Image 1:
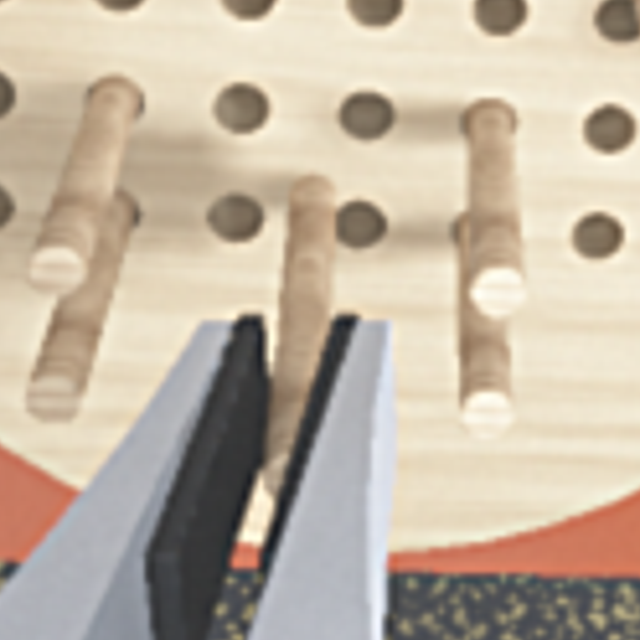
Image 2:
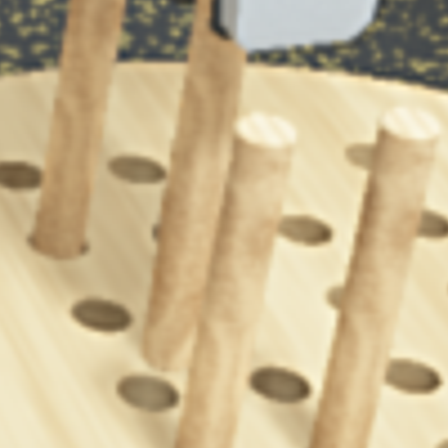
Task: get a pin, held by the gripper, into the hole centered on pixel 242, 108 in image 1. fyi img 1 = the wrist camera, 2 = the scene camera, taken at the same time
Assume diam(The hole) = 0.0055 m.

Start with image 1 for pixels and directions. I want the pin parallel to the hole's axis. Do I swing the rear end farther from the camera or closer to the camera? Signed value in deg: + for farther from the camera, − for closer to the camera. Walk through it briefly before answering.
Tip at x=313, y=193
30 mm back along its center line: x=300, y=368
If it were straight, that would be at x=293, y=360
The difference has a component of 7.9 px farther from the camera
At about 10.48 px/mm, that's 7.9 / 10.48 = 0.8 mm
Its rear end leans asin(0.8 / 30) = 2° that way, so its tip points closer to the camera
=> -2

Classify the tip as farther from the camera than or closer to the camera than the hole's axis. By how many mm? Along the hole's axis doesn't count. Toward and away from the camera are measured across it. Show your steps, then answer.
Image 1: tip at x=313, y=193, hole at x=242, y=108
Image 2: tip at x=166, y=358, hole at x=229, y=308
Let g be the gap along the axis, d the offset away from image 1's camera, and s the offset to the right in image 1
s ≈ 8.0 mm
In image 1 it looks 6.8 mm out along the axis: 0.43 g + 0.9 d - 0.04 s = 6.8
In image 2 it looks -5.2 mm out along the axis: 0.85 g - 0.19 d - 0.49 s = -5.2
Solving: g = 0.2 mm, d = 7.8 mm
=> Farther, 7.8 mm

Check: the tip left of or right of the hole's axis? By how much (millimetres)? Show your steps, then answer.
Tip at x=313, y=193, hole at x=242, y=108
Gap along the axis ≈ 0.2 mm
Pushed straight in, it lands at x=313, y=192
Its miss has a component of 84.3 px right
Scale that way ≈ 10.57 px/mm
Offset = 84.3 / 10.57 = 8.0 mm
=> Right, 8.0 mm

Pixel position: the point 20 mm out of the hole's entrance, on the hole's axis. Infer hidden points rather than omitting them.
x=221, y=207

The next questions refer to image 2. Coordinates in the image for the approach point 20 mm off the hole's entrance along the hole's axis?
x=268, y=110

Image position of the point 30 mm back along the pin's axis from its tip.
x=217, y=54

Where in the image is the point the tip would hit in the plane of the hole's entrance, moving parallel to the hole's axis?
x=166, y=360
